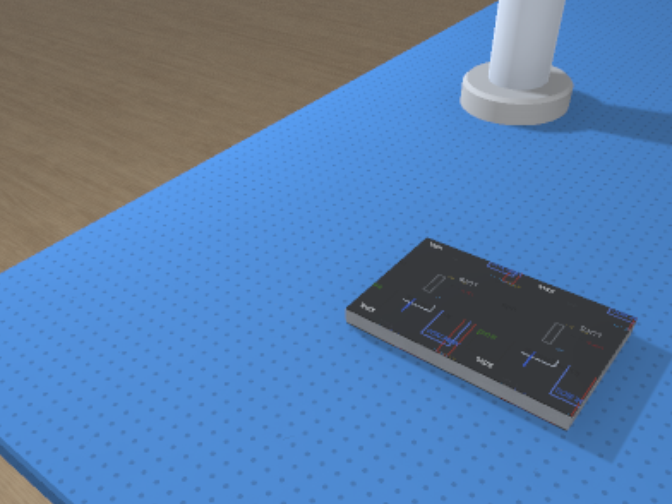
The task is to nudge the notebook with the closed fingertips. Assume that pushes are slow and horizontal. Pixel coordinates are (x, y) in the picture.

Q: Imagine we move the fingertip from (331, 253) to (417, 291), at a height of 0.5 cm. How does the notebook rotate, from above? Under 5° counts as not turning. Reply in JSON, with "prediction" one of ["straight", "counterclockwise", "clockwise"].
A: {"prediction": "straight"}
